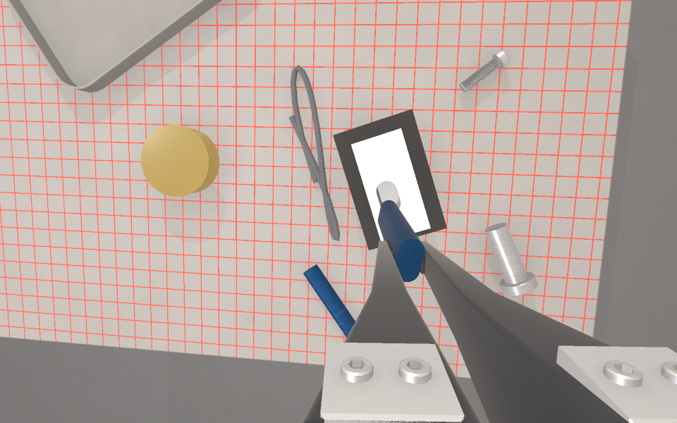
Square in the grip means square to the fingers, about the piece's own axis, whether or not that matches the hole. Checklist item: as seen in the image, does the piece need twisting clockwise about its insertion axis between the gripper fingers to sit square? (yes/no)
No
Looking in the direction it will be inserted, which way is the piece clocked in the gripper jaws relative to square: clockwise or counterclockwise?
Clockwise
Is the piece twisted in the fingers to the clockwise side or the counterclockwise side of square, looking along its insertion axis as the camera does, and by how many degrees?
the clockwise side, 11 degrees
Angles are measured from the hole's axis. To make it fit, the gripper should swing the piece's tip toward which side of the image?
Right
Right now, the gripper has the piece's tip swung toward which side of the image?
Left
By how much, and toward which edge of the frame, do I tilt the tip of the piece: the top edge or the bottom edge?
5° toward the bottom edge
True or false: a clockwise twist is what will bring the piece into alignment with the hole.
False
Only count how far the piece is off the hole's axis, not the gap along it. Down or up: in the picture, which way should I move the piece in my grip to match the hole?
up
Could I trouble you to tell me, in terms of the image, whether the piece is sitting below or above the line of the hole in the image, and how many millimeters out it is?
Below, 10 mm
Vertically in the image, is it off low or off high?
Low
